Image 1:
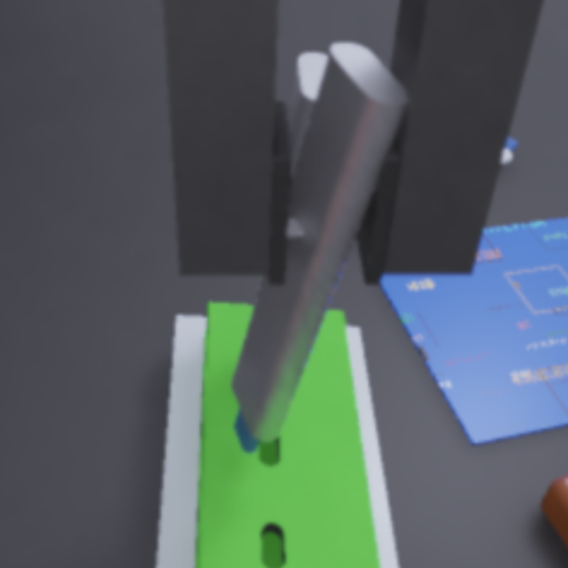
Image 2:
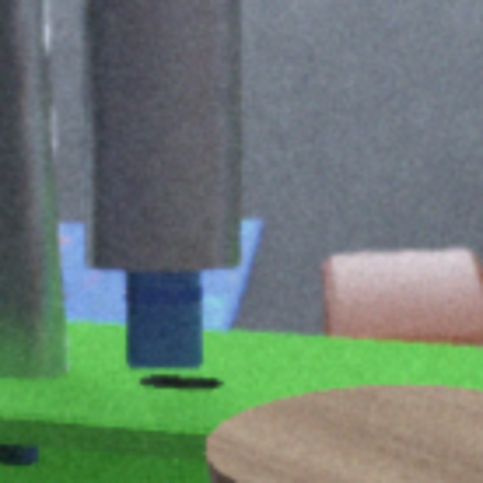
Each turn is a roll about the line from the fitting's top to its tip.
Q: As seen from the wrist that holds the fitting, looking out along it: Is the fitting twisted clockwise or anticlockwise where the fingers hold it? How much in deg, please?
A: anticlockwise, 20°
